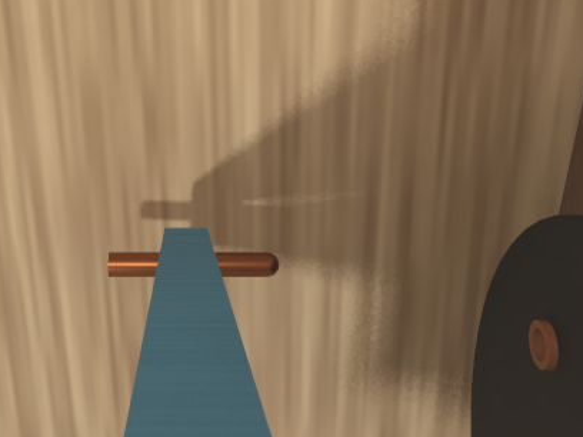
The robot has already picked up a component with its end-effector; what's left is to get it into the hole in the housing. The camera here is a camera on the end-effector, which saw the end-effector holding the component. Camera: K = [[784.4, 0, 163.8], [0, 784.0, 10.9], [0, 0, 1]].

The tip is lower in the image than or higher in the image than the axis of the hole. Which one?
Higher
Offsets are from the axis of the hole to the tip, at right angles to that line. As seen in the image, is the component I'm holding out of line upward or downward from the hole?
upward
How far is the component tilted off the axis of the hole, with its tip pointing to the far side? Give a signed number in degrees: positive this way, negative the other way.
+1
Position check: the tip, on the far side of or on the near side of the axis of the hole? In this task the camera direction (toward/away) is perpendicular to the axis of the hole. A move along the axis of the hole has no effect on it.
Far side
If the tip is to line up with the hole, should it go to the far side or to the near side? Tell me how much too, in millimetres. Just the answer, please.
23 mm to the near side
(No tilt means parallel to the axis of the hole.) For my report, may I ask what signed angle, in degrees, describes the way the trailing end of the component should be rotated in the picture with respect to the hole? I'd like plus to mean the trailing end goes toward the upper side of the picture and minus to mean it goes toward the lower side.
+3°
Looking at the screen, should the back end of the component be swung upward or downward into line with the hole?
upward
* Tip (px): [278, 264]
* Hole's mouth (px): [538, 344]
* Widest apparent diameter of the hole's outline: 33 px
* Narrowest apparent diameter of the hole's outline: 13 px
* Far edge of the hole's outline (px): [532, 343]
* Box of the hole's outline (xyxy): [532, 328, 545, 361]
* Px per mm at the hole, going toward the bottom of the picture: 6.9
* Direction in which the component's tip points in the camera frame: [1.00, 0.00, 0.00]
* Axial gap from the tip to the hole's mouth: 38 mm
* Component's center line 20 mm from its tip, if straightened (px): [174, 259]
